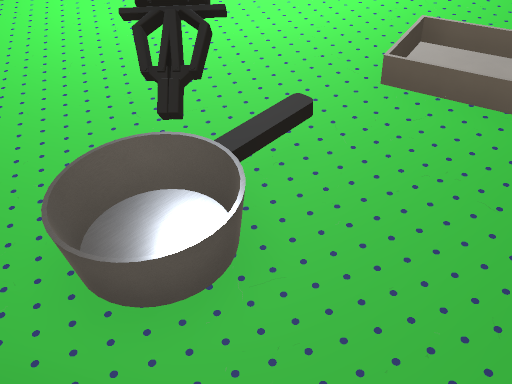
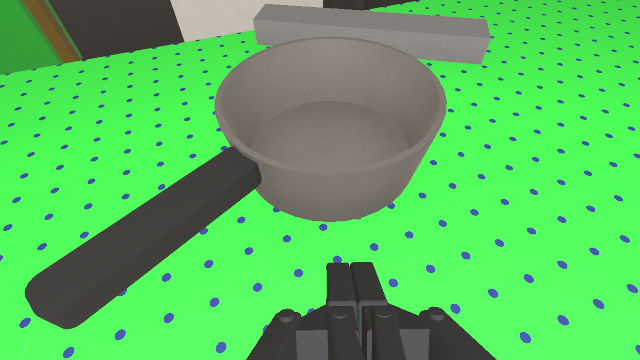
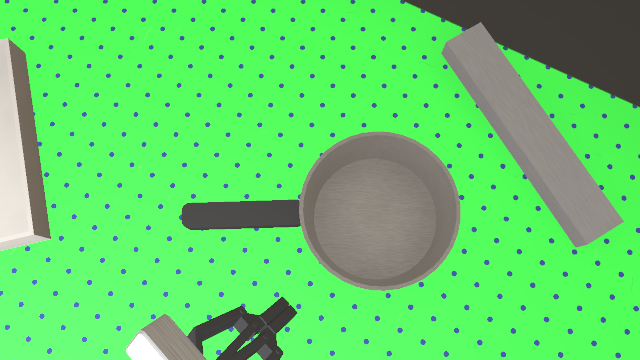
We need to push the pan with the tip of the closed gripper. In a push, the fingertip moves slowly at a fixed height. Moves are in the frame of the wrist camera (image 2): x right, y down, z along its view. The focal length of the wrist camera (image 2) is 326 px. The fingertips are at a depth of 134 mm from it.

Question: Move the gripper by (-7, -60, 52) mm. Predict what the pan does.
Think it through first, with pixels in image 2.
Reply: The push goes from (349, 285) to (329, 150).
In image 2, it goes mostly up.
The center of mass is at (322, 136). Projected to the push's height, it's at (322, 115).
The push's line passes through the center of mass.
Pushing up, through the center of mass, slides it with almost no turn.
Answer: It slides along with almost no turn.

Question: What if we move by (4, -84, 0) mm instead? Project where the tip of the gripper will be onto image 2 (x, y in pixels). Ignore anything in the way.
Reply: (358, 80)

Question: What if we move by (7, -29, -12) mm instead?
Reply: (370, 217)

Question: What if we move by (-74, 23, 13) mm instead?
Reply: (183, 325)

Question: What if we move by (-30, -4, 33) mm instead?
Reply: (284, 255)

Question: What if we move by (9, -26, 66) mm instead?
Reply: (354, 208)

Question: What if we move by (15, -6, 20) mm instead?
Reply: (377, 258)

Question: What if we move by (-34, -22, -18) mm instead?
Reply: (259, 239)
